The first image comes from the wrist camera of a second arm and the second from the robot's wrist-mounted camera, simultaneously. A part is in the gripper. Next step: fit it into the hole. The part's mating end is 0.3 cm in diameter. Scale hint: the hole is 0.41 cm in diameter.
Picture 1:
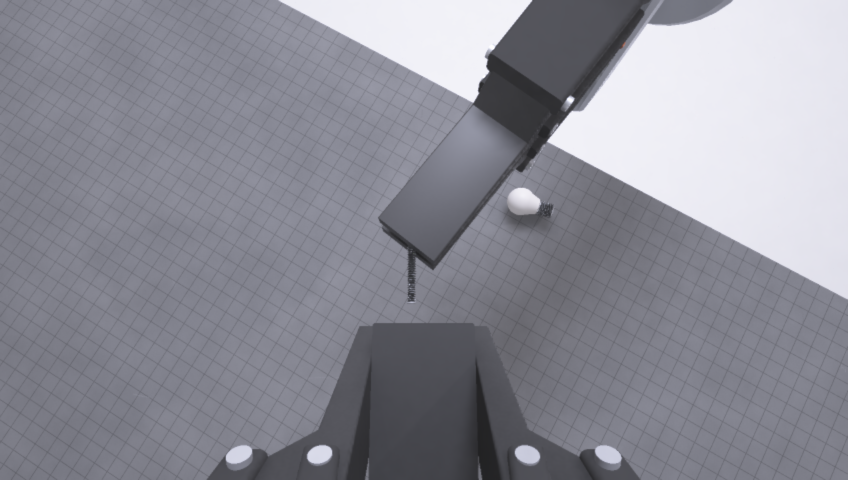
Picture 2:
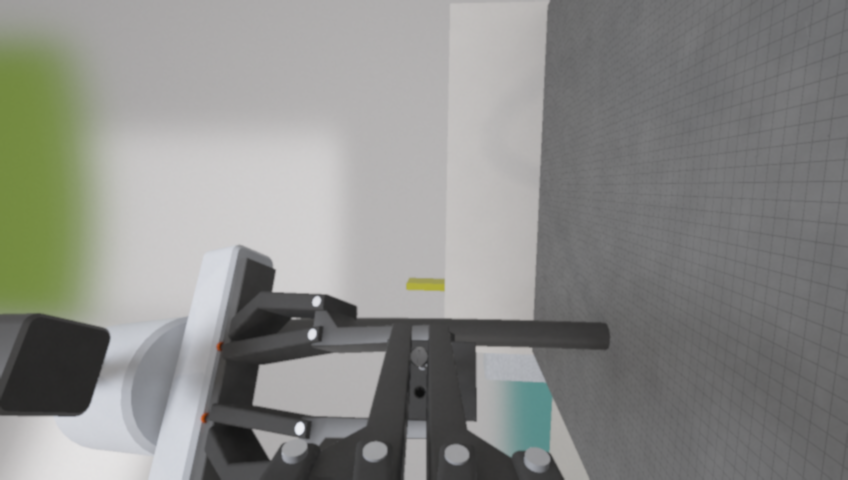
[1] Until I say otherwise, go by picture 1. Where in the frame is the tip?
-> (411, 303)

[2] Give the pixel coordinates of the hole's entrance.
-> (439, 324)

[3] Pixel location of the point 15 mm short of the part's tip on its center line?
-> (411, 256)

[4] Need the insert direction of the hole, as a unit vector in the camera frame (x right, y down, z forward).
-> [0.00, 0.97, -0.23]

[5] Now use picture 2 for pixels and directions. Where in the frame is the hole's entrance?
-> (420, 392)

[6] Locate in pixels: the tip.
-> (423, 365)

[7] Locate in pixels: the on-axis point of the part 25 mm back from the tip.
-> (419, 356)

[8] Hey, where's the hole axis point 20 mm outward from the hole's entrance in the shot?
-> (420, 388)

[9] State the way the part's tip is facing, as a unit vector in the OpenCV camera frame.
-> [0.05, 0.38, 0.92]

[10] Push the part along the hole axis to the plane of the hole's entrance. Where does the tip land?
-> (422, 367)

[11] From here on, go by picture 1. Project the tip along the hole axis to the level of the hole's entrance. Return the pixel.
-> (411, 324)

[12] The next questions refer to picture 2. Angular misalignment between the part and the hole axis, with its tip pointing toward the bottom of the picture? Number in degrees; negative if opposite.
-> -0.1

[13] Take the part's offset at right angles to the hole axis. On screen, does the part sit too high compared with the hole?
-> Yes

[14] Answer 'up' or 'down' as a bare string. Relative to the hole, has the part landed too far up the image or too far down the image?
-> up

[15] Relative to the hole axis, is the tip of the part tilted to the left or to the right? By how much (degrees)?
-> right, 3.4°

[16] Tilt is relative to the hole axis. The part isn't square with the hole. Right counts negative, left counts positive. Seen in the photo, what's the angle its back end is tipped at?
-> 3.4°

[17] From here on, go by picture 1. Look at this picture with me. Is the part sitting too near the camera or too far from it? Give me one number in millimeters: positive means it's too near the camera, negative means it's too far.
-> -1 mm

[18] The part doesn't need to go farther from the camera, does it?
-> No, it doesn't.
